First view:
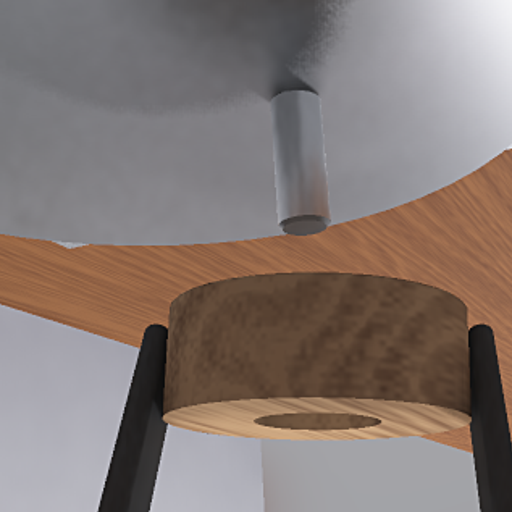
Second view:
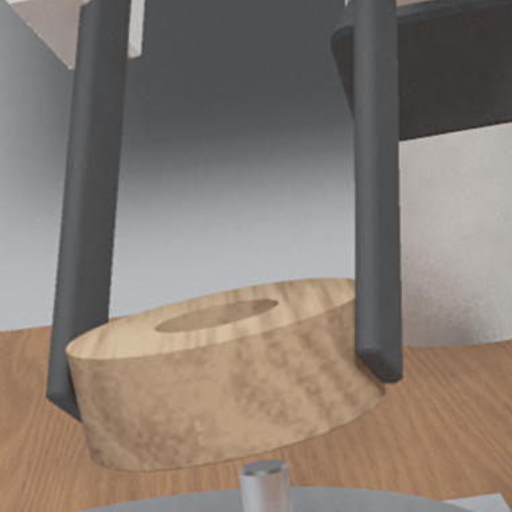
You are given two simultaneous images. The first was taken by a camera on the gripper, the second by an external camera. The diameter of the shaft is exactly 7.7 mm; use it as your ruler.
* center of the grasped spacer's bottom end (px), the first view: (319, 312)
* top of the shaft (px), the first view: (304, 228)
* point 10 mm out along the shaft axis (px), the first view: (309, 294)
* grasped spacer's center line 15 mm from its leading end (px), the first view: (318, 411)
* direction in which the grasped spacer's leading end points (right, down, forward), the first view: [0.00, -0.94, 0.35]
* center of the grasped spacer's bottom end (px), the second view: (239, 421)
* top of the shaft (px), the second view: (262, 465)
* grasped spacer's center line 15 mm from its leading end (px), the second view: (218, 324)
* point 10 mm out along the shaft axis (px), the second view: (255, 403)
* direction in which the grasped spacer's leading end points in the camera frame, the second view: [0.19, 0.97, 0.12]
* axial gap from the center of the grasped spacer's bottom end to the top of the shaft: 9.9 mm
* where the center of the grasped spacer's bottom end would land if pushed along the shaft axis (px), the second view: (246, 485)
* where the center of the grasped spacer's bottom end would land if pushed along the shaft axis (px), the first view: (314, 250)
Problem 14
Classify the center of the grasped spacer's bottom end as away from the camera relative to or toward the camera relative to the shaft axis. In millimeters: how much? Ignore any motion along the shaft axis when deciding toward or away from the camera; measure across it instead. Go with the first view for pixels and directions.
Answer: away, 10.5 mm
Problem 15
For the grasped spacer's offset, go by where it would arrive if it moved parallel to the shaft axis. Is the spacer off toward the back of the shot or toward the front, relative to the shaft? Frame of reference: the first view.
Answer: Toward the back
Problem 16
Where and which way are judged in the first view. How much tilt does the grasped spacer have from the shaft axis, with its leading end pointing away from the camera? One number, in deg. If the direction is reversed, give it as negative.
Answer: -1
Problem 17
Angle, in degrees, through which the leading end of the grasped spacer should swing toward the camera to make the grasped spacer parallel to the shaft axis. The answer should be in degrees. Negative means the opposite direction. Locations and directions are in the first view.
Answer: -1
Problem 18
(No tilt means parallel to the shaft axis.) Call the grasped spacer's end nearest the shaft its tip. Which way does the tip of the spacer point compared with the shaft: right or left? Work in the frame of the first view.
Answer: Right
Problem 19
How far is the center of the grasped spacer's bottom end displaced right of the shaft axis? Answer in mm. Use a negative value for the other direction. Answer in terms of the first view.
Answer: 1.2
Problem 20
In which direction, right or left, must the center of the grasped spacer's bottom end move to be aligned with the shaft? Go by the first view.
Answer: left
